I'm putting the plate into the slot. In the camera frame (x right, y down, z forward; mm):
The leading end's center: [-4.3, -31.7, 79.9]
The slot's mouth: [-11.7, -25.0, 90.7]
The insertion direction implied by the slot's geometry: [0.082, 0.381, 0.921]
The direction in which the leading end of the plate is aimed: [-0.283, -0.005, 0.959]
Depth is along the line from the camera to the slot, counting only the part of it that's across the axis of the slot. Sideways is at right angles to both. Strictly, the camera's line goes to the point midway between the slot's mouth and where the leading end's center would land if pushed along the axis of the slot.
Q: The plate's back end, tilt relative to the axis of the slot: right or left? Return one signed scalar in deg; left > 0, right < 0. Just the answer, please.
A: -15.2
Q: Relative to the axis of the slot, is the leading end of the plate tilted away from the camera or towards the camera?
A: away
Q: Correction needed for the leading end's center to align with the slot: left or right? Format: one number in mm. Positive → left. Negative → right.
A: 8.6
